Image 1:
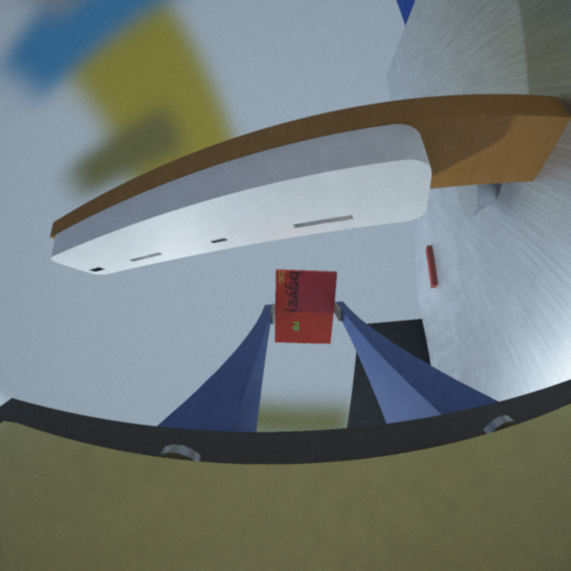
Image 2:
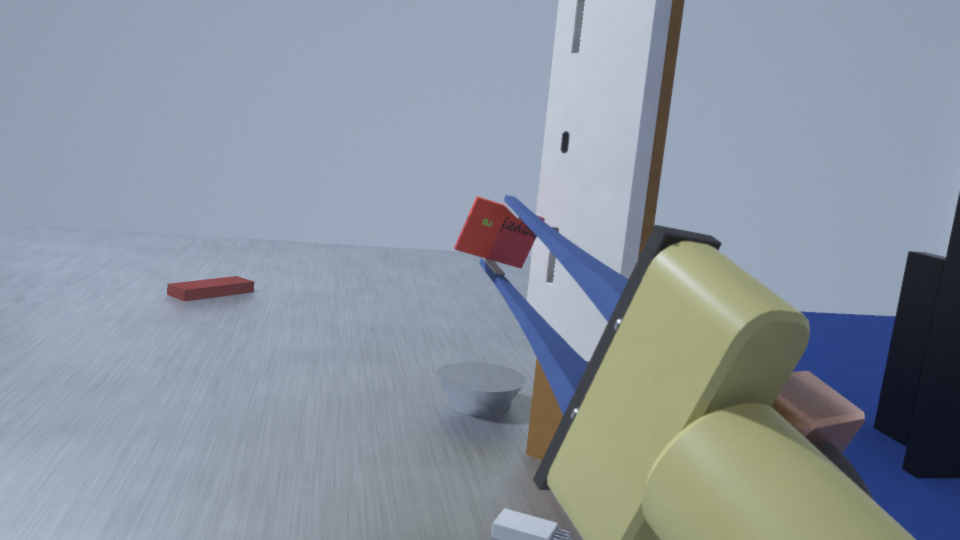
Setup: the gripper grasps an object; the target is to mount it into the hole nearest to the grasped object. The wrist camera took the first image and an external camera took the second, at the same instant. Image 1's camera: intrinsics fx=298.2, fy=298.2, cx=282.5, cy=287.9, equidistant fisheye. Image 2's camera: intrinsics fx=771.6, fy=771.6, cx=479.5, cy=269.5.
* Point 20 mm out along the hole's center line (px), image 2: (527, 259)
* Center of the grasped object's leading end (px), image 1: (306, 270)
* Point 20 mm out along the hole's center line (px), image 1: (326, 267)
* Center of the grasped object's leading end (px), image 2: (532, 243)
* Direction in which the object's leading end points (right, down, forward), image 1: [0.02, -0.94, -0.34]
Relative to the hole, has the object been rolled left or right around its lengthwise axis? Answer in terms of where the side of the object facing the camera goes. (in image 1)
Right
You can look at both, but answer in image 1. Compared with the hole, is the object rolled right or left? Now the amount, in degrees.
Right, 19°
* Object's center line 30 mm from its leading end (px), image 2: (469, 224)
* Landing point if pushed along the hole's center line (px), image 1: (304, 222)
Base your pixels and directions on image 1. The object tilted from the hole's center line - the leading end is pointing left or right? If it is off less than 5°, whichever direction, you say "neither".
Right
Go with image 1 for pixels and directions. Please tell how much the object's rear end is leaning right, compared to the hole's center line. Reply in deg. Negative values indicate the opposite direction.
-6
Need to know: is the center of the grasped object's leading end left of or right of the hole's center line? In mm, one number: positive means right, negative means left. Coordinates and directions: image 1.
-7.7
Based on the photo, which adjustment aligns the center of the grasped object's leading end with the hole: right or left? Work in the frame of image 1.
Right
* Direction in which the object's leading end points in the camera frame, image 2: [0.88, 0.24, 0.41]
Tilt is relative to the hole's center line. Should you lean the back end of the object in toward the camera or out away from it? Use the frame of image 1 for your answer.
toward
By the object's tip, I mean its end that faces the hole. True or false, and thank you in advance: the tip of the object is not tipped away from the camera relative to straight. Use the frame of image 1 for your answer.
True
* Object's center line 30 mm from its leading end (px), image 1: (302, 338)
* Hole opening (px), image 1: (322, 221)
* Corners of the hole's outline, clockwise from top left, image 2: (552, 226), (558, 228), (552, 284), (546, 282)
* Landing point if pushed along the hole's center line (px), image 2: (558, 240)
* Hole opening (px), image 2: (552, 255)
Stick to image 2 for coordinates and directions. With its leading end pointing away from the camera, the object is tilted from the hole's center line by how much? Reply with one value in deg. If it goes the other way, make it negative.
-26
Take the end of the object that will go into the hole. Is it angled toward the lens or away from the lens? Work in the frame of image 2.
Toward the lens
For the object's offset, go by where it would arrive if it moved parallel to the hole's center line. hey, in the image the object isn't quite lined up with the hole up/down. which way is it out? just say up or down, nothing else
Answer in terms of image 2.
up
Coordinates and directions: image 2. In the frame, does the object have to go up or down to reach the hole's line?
It has to go down in the frame.
